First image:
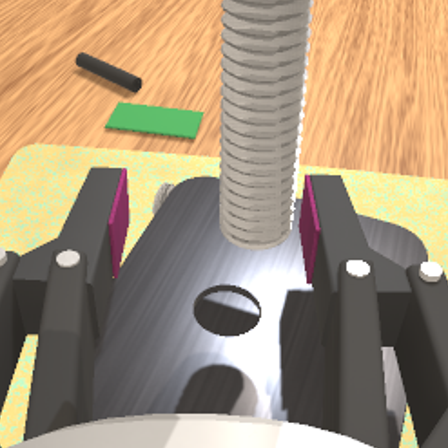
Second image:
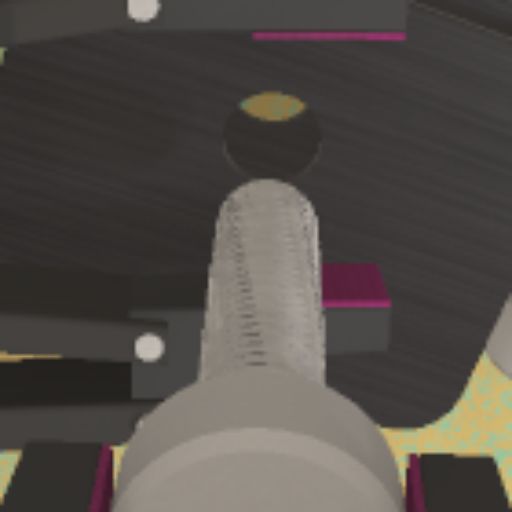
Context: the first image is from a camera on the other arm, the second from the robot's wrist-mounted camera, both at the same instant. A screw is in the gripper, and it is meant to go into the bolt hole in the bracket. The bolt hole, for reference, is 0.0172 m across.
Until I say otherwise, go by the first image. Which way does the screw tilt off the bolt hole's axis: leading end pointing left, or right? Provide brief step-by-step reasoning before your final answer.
Leading end at x=255, y=227
30 mm back along its center line: x=262, y=107
If it were straight, that would be at x=270, y=108
The difference has a component of 8.6 px left
At about 5.33 px/mm, that's 8.6 / 5.33 = 1.6 mm
Its back end leans asin(1.6 / 30) = 3° that way, so its leading end points right
Answer: Right
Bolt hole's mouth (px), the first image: x=227, y=309
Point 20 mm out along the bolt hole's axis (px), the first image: x=233, y=252
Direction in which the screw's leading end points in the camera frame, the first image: [0.01, 0.76, 0.65]
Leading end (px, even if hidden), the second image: x=266, y=224
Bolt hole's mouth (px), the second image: x=272, y=139
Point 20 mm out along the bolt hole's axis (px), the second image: x=271, y=181
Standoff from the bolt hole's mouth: 28.4 mm
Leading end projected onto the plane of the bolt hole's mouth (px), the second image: x=268, y=161
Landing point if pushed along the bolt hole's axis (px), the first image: x=243, y=312
